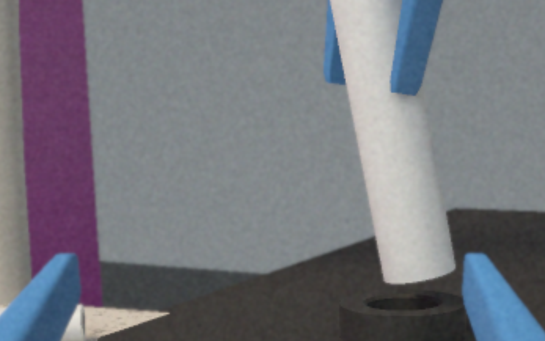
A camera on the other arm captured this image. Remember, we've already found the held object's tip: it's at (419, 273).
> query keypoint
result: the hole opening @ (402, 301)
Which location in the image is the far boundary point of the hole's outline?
(402, 294)

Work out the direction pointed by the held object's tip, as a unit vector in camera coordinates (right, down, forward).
[0.20, 0.96, 0.21]

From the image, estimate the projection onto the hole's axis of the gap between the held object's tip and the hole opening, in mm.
6

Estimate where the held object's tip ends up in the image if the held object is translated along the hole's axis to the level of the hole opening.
(419, 302)

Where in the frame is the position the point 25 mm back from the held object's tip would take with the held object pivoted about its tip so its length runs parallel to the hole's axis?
(419, 143)

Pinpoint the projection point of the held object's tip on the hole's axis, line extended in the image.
(402, 273)

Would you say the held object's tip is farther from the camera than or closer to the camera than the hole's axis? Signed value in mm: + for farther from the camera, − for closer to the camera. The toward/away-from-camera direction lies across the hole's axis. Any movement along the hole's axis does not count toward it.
0

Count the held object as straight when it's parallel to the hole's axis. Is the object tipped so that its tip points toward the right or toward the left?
Its tip points toward the right.

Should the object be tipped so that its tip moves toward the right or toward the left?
Its tip should move toward the left.

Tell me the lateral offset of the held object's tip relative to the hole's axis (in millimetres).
3
